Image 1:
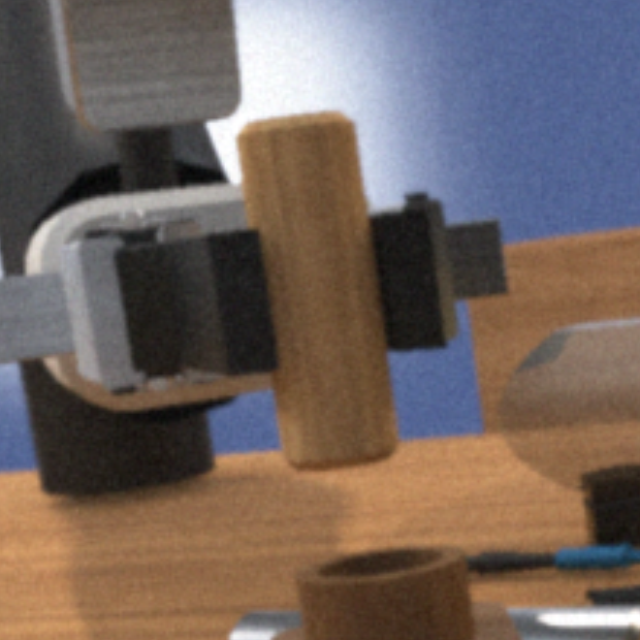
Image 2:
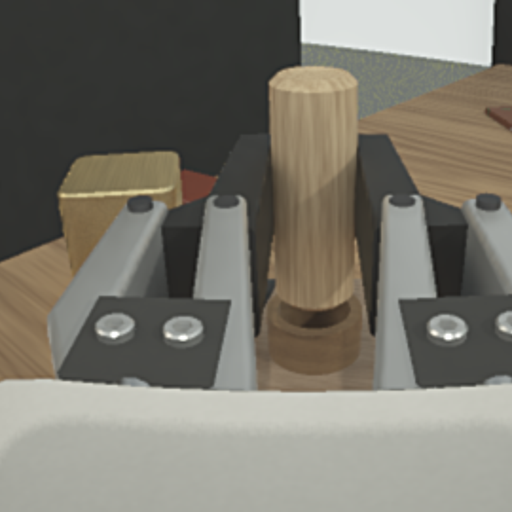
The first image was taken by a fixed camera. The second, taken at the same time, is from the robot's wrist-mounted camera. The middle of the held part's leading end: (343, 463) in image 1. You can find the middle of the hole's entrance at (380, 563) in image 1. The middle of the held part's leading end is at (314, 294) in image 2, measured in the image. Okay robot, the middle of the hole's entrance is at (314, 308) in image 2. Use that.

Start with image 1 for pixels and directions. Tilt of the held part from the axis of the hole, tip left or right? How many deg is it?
0.0 deg
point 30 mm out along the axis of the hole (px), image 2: (313, 213)
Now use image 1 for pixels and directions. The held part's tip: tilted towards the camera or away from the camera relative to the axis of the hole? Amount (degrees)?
0.1 deg towards
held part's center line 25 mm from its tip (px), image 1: (321, 313)
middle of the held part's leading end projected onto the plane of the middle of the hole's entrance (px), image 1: (356, 550)
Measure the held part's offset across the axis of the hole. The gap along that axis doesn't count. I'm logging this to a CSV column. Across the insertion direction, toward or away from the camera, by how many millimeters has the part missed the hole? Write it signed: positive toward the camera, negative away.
-15.8
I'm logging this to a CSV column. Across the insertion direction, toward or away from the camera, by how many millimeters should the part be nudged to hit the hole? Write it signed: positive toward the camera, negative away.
15.8
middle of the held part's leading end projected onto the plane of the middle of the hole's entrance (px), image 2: (314, 341)
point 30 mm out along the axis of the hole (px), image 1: (353, 377)
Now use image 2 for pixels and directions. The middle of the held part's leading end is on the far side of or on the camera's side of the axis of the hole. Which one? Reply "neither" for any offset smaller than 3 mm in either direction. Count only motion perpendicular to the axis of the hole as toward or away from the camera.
camera's side
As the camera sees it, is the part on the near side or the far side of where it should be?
the near side
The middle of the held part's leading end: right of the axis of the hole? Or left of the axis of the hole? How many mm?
0.1 mm right
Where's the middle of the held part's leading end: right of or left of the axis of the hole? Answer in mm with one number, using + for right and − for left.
0.1
